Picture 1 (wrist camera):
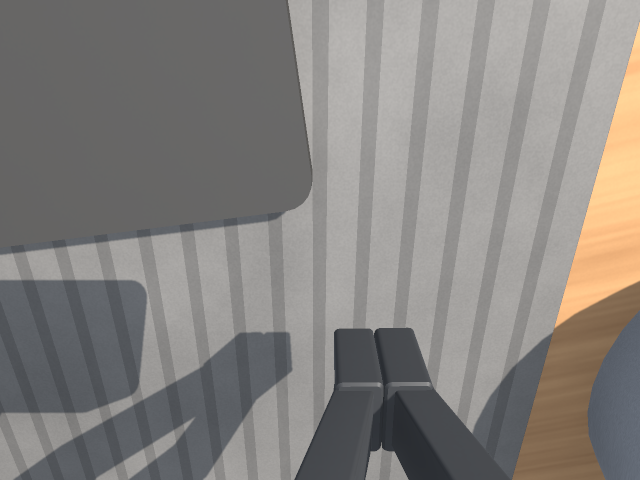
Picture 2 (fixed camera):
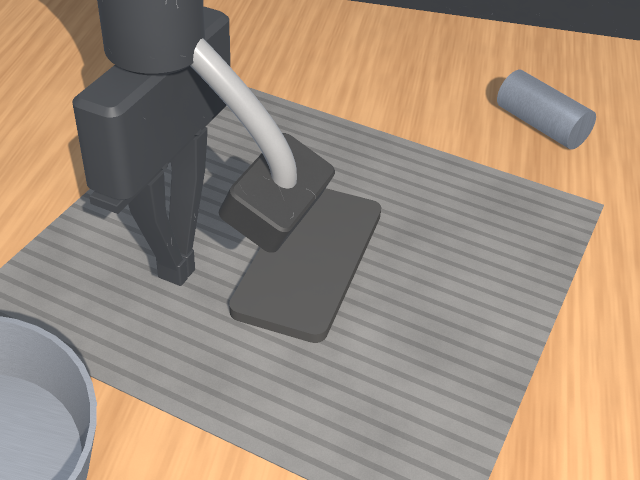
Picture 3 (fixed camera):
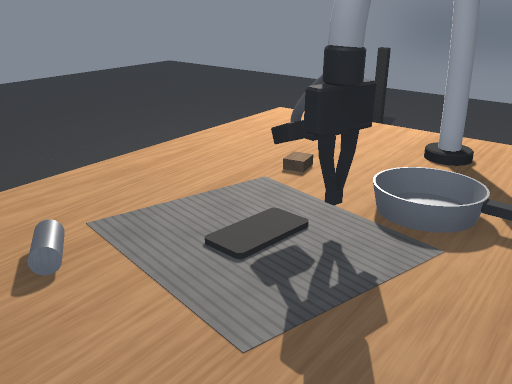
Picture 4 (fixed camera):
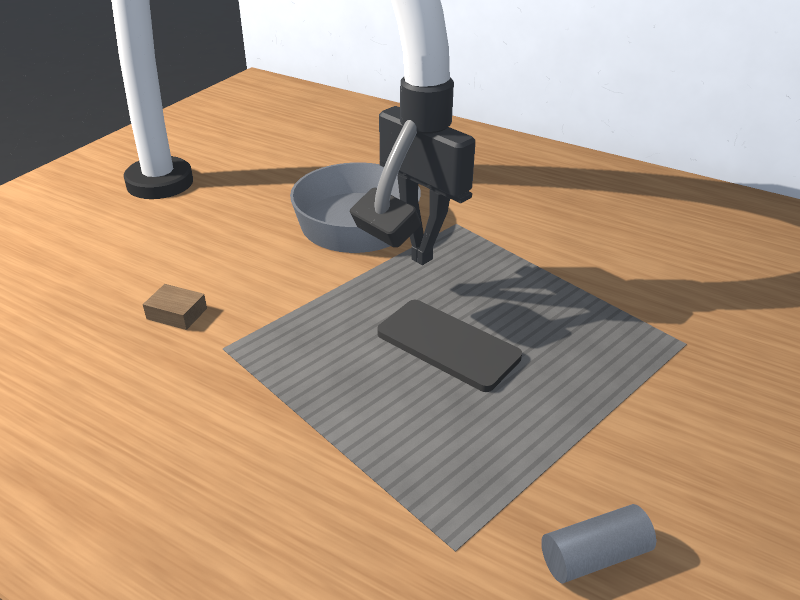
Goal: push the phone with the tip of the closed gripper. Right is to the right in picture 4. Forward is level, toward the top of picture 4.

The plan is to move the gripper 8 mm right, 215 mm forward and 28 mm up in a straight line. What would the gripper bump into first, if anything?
Nothing
